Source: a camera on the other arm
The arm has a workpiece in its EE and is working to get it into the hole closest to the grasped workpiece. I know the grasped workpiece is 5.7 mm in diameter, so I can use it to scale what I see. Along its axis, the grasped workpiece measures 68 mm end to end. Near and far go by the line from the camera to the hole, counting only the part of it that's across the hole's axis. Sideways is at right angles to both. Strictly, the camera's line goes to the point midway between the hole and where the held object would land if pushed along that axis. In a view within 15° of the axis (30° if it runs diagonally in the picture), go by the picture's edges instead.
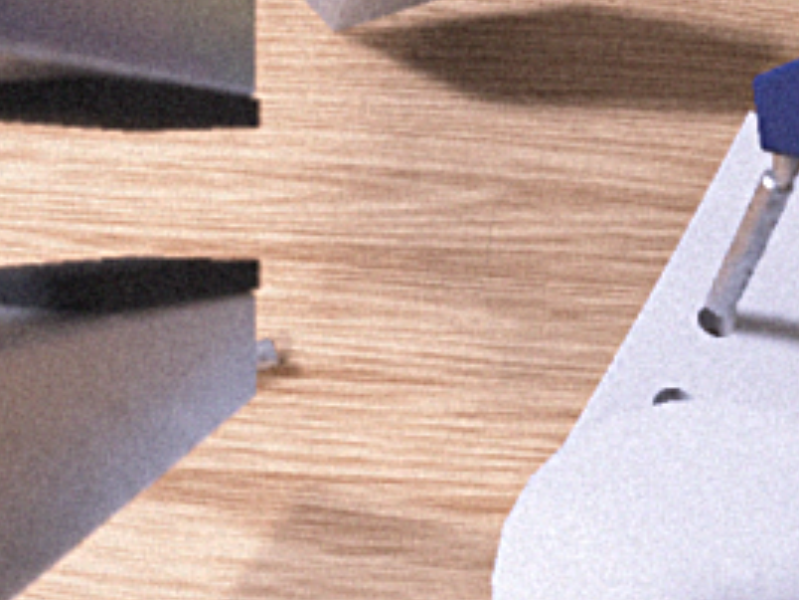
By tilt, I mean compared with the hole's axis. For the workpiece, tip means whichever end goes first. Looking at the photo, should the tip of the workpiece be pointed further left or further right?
It should be pointed further right.

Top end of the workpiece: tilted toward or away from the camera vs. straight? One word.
away
